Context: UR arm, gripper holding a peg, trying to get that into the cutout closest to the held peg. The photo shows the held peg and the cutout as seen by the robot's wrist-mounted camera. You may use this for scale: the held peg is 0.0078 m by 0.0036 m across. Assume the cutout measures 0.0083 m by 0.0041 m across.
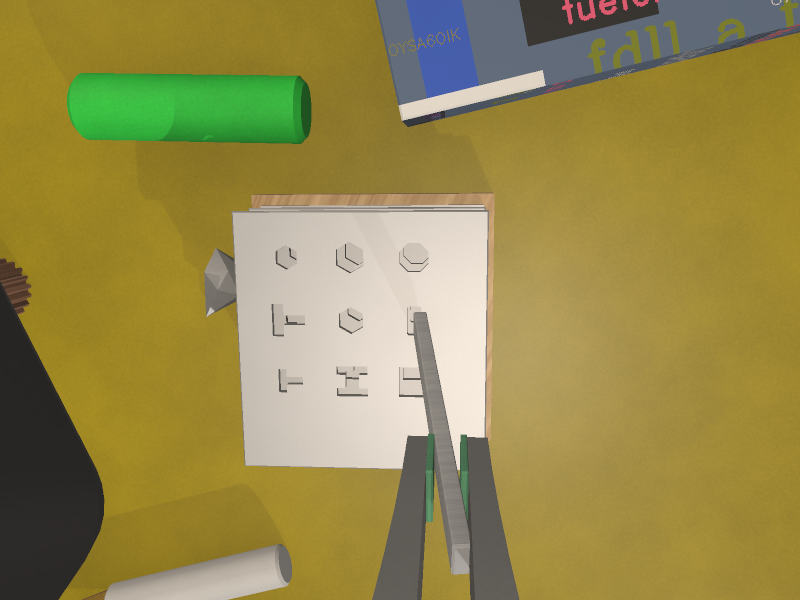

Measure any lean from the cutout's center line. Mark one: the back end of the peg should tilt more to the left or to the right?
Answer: left
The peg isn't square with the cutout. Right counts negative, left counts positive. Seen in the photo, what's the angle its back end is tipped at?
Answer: -8°
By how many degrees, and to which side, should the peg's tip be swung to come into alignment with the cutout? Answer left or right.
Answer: 8 degrees, right
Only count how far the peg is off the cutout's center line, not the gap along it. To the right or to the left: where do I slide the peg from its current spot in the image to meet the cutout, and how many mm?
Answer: To the left, 1.7 mm
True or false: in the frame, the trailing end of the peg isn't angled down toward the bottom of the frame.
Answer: False
